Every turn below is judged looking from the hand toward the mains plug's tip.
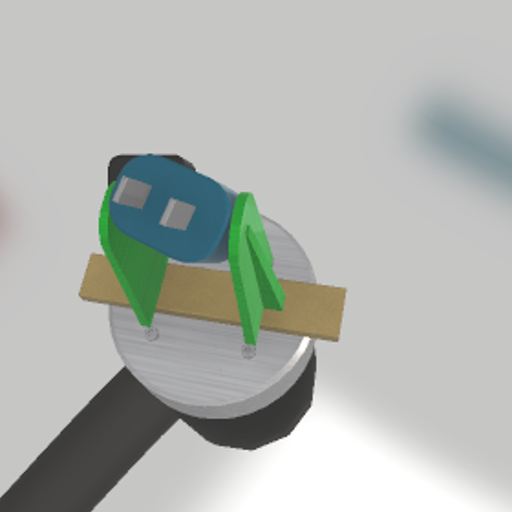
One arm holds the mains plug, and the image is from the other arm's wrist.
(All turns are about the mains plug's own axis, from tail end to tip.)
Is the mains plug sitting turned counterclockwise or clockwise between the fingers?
Counterclockwise

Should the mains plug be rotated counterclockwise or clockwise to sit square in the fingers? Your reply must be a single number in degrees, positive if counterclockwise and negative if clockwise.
-18.8
